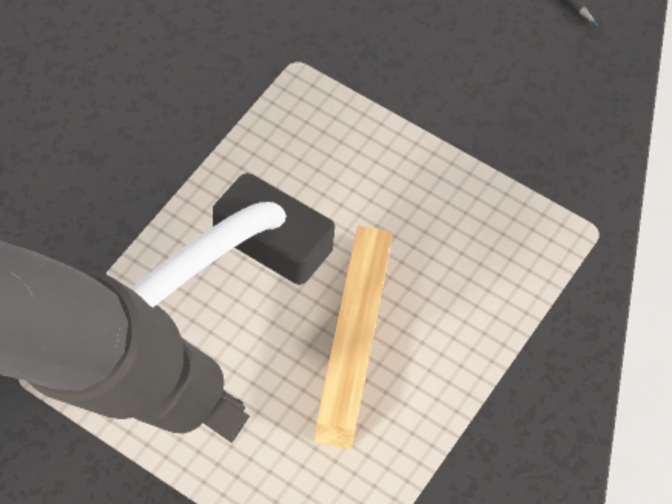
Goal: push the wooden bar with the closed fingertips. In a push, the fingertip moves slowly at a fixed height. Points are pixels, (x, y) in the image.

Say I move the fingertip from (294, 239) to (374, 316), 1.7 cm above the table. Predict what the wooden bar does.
It slides, and turns clockwise by about 25° (seen from above).
